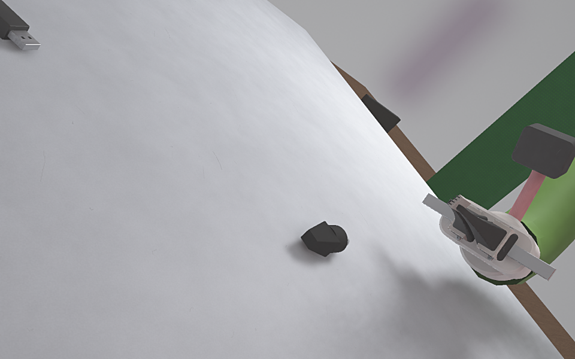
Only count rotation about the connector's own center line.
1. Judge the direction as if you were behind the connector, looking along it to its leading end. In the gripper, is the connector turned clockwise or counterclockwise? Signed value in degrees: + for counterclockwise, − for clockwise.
+18.7
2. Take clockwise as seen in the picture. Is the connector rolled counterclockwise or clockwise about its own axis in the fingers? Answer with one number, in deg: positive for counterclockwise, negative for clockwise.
-18.7
